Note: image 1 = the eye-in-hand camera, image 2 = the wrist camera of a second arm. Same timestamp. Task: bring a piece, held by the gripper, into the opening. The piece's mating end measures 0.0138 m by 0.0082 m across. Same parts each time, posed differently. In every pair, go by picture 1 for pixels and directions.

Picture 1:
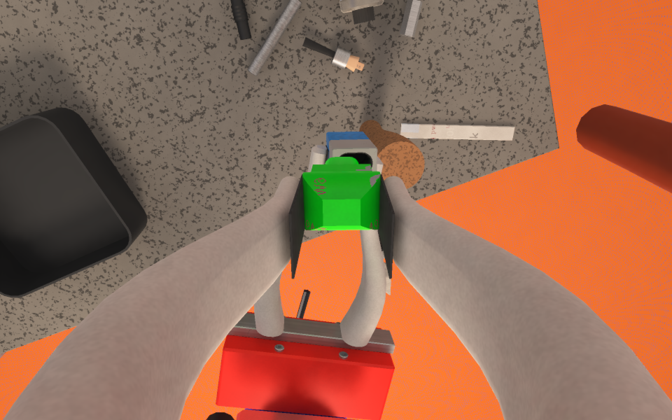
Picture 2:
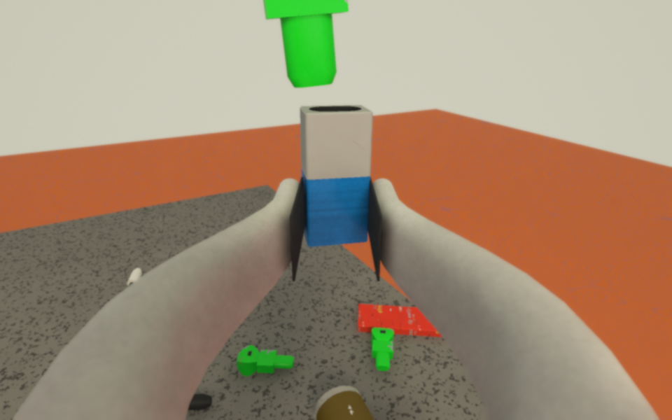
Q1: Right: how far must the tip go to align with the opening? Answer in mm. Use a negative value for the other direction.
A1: +6

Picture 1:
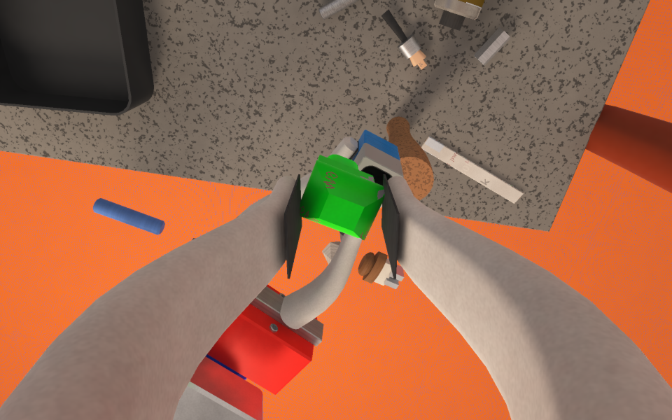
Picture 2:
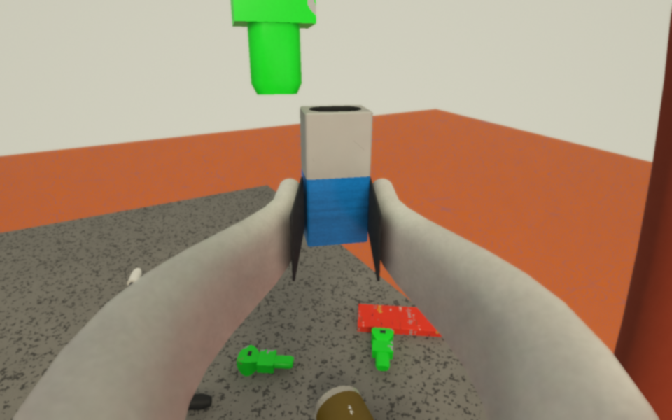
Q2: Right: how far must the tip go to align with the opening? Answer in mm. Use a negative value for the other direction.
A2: +15

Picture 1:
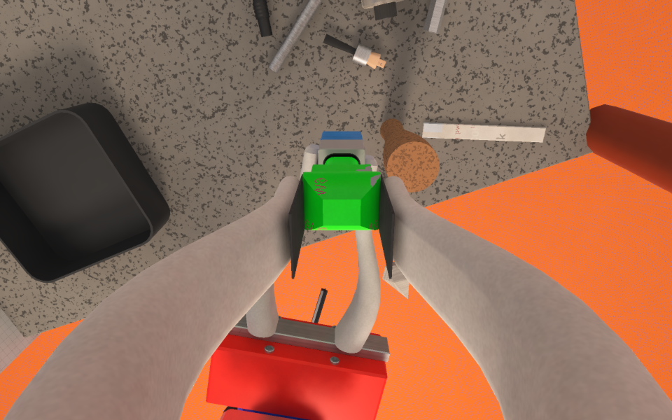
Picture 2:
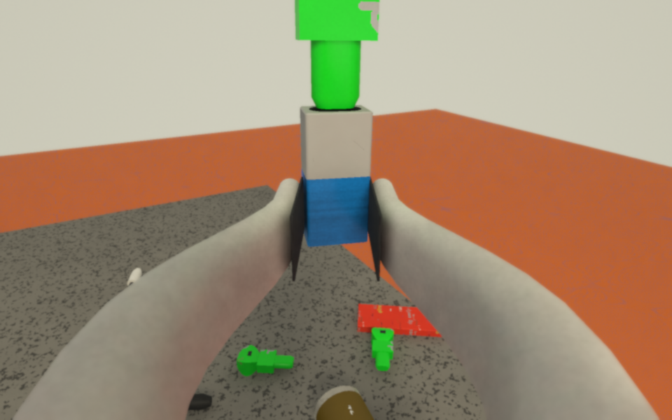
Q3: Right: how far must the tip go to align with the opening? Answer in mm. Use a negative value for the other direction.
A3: 0

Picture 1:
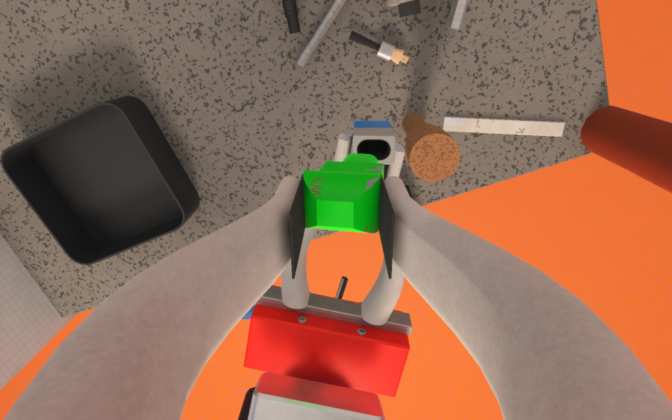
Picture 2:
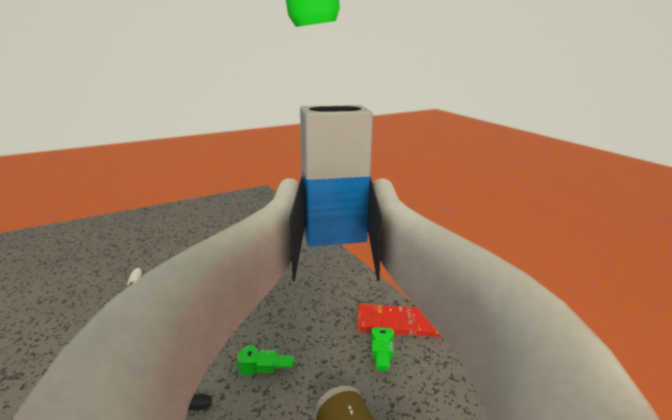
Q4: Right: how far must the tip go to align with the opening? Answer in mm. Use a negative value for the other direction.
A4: +5

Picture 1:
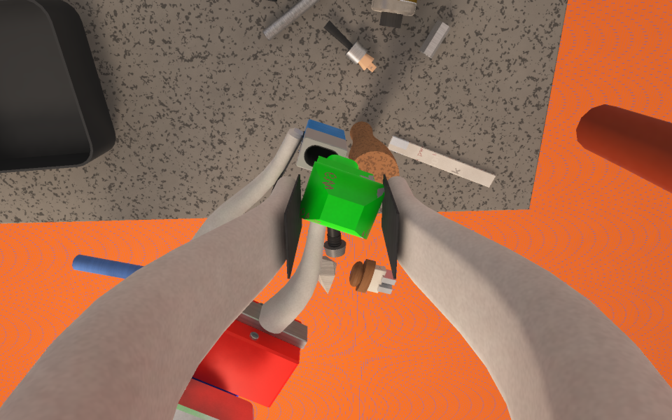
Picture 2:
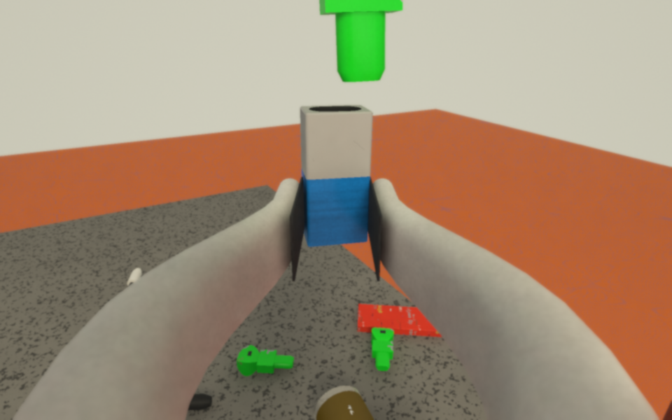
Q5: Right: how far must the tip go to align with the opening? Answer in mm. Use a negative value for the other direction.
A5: -8

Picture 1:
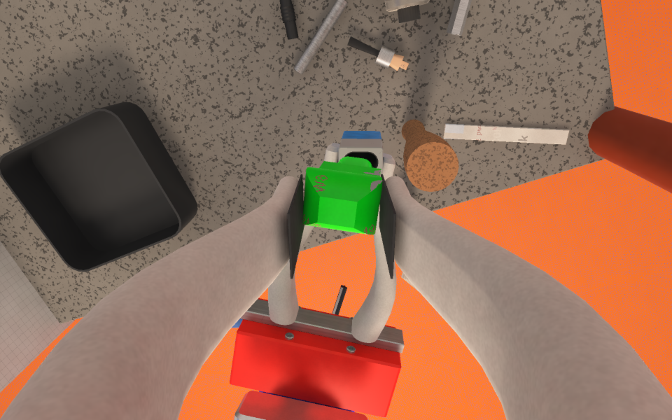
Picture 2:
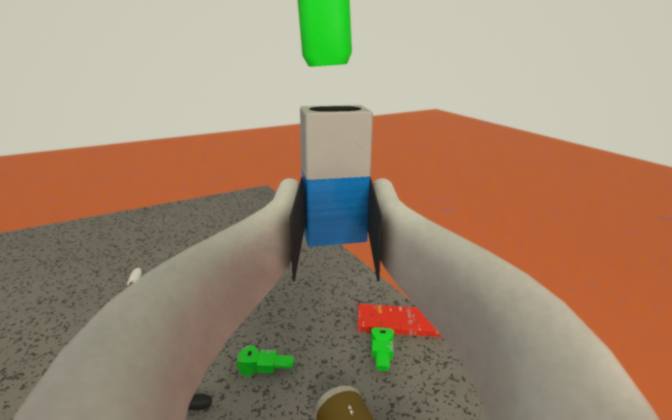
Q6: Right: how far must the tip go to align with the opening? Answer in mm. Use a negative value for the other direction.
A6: +2
